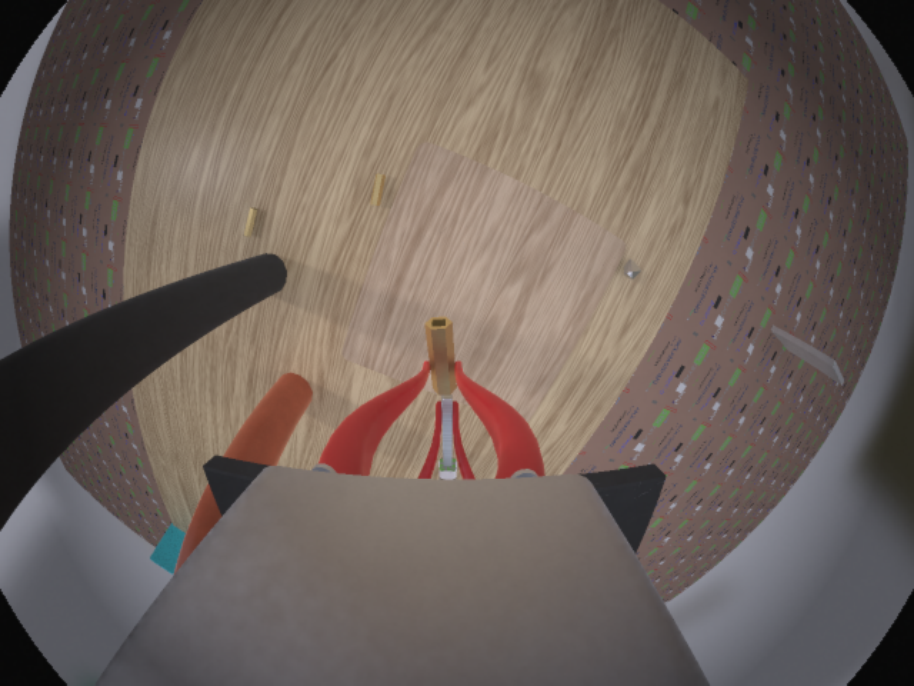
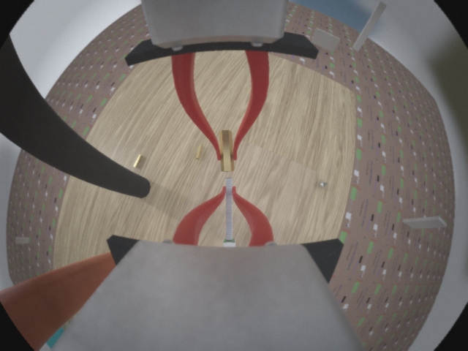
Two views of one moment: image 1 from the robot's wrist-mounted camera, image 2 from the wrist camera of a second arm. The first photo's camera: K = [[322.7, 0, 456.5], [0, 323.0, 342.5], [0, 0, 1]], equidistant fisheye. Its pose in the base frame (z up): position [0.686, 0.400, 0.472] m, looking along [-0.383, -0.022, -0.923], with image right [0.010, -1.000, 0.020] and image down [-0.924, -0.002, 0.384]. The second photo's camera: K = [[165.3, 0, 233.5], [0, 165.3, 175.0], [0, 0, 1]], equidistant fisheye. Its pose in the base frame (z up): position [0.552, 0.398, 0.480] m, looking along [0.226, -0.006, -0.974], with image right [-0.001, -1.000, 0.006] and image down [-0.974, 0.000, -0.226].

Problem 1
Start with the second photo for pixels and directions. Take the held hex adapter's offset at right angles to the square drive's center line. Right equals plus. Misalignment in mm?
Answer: -1 mm

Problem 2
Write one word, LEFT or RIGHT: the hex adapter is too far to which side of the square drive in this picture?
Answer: LEFT

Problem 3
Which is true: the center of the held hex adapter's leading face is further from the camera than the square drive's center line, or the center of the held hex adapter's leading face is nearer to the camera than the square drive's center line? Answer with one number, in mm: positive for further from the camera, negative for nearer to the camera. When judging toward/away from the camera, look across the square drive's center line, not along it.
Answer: 0

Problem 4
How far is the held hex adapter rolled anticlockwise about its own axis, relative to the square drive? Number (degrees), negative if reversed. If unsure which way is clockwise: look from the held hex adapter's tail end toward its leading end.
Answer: 0
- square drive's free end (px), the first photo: [447, 396]
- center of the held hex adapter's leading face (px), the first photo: [444, 388]
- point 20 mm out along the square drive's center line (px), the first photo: [446, 369]
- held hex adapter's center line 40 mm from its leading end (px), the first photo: [438, 326]
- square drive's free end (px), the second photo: [229, 177]
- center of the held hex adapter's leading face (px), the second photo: [227, 171]
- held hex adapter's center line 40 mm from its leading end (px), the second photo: [225, 133]
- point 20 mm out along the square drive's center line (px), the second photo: [229, 157]
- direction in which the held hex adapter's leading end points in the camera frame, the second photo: [0.06, 1.00, -0.04]
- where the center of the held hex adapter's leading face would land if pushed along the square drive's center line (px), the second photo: [227, 177]
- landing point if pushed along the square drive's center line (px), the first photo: [444, 396]

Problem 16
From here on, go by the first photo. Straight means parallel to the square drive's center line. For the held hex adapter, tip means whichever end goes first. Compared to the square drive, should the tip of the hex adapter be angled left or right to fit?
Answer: Left.
